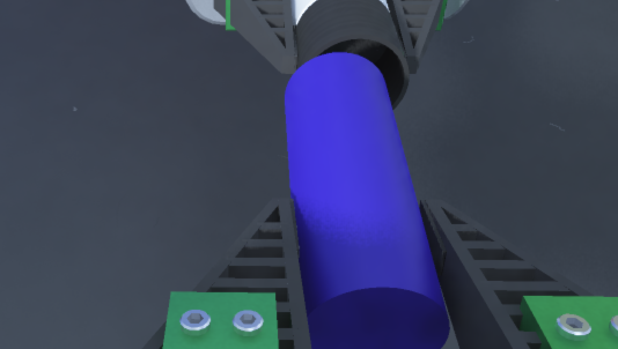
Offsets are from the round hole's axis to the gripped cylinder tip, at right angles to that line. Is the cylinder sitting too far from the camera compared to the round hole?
No
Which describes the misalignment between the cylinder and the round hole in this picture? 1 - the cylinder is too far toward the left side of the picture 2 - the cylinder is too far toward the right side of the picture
1
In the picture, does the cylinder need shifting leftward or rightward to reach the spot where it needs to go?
It needs shifting rightward.
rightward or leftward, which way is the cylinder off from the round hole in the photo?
leftward
